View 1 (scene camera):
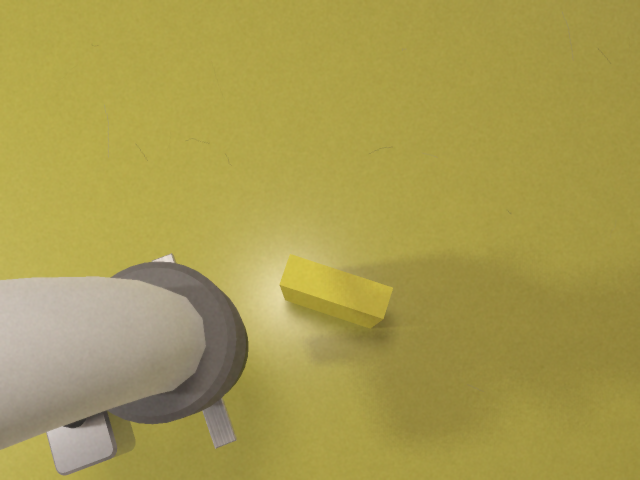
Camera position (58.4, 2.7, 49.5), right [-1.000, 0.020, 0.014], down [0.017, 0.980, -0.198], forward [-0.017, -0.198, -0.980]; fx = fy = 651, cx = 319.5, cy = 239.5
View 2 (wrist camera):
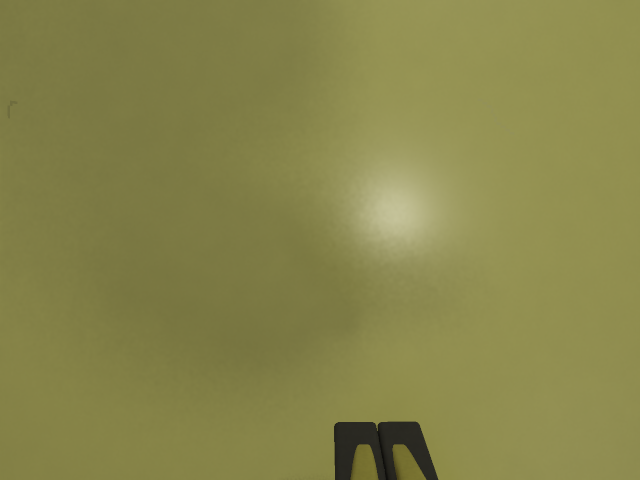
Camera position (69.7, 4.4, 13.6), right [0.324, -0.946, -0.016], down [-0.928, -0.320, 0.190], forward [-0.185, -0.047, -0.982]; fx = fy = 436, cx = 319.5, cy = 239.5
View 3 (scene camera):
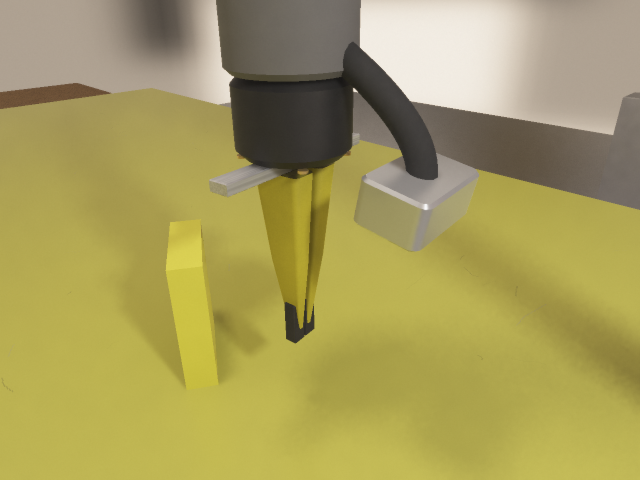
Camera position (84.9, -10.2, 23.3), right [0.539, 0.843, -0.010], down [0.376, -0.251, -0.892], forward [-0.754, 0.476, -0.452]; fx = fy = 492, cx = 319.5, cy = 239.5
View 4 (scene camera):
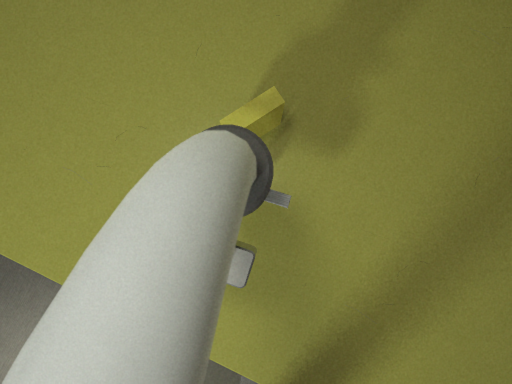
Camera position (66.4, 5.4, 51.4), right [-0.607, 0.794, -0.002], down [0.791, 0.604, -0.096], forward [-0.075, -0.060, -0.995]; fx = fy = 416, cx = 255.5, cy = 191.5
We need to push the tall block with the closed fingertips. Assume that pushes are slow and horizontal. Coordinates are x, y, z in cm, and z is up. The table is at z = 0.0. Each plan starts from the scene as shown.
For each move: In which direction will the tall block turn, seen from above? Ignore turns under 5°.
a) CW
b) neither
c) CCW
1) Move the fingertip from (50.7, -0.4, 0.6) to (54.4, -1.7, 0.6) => b
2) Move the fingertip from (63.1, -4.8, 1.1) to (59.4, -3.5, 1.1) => b
